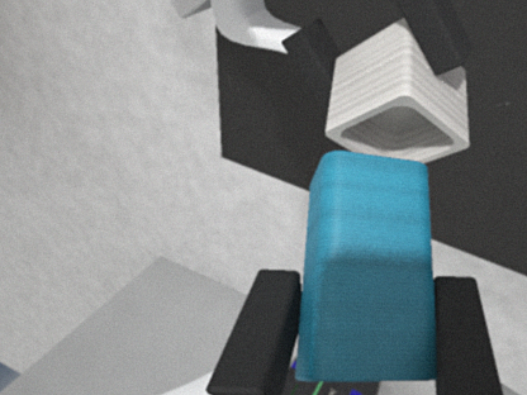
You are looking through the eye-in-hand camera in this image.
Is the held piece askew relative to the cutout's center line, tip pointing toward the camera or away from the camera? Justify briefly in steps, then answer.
If it were straight, the held piece would be seen about 63° from end-on
It's seen about 66° from end-on
Its tail end leans 66 - 63 = 3° away from the camera, so its tip points toward the camera
Answer: Toward

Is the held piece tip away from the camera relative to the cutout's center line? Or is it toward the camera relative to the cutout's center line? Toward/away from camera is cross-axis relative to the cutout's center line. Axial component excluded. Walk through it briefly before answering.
Tip at (366, 176), cutout at (397, 139)
Gap along the axis ≈ 16.4 mm
Pushed straight in, it lands at (371, 112)
Its miss has a component of 25.6 px toward the camera
Scale that way ≈ 2.34 px/mm
Offset = 25.6 / 2.34 = 10.9 mm
Answer: Toward

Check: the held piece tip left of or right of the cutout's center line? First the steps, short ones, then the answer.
Tip at (366, 176), cutout at (397, 139)
Gap along the axis ≈ 16.4 mm
Pushed straight in, it lands at (371, 112)
Its miss has a component of 27.6 px left
Scale that way ≈ 4.2 px/mm
Offset = 27.6 / 4.2 = 6.6 mm
Answer: Left

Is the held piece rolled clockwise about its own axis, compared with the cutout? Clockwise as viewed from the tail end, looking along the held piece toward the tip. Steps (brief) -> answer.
Across its tip, its midline runs from (317, 170) to (411, 181)
Matched to the cutout, that would run from (330, 160) to (397, 189)
So it's rolled about 32° counterclockwise
Answer: No

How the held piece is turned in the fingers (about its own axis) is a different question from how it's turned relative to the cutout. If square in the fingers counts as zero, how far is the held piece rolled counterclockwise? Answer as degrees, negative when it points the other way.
-18

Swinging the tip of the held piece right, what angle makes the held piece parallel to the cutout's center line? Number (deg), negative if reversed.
3

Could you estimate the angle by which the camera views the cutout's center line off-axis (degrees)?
58

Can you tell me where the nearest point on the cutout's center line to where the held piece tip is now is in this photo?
(395, 199)

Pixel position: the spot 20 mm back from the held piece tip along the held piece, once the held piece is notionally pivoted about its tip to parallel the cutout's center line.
(358, 271)
